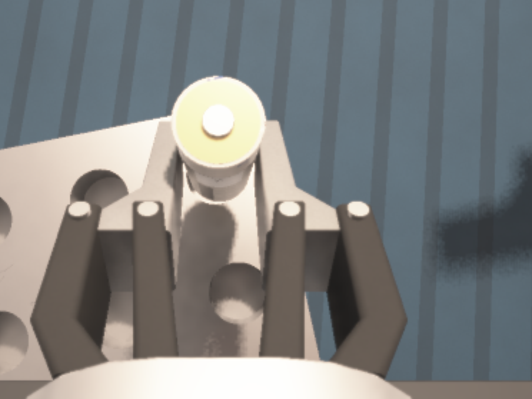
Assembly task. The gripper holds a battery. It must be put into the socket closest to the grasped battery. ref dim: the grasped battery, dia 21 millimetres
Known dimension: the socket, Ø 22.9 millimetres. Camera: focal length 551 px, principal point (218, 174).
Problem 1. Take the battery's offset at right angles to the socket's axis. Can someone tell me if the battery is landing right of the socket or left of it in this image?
It's landing right of it.
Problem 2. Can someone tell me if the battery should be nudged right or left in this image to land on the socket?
It should be nudged left.
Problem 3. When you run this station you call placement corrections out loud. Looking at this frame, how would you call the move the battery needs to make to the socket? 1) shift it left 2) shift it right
1
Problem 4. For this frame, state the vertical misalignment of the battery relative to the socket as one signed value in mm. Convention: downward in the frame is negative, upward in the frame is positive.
-2.8 mm
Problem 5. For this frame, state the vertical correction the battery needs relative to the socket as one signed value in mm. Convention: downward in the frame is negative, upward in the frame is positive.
+2.8 mm
